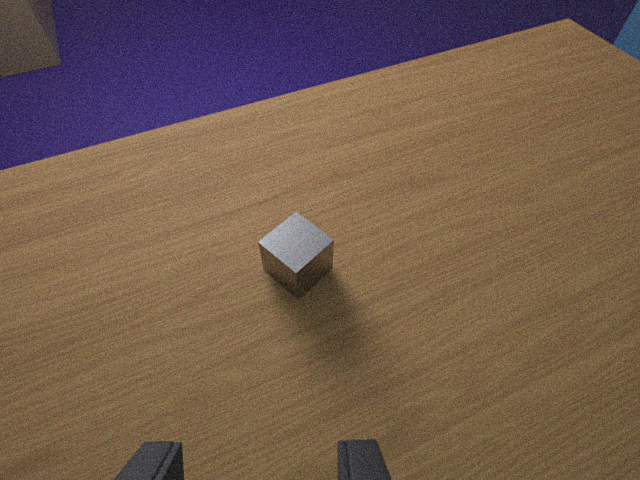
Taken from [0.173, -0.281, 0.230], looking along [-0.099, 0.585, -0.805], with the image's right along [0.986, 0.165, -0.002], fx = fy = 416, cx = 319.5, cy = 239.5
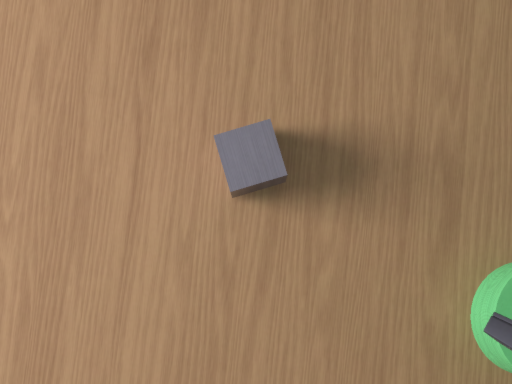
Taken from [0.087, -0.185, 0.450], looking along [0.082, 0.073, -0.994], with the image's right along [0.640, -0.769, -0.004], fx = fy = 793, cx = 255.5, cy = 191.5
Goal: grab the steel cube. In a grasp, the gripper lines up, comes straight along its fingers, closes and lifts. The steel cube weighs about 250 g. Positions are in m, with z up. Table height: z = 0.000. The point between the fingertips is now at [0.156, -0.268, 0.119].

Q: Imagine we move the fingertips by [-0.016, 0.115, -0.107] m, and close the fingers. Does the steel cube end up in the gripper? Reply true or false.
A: false
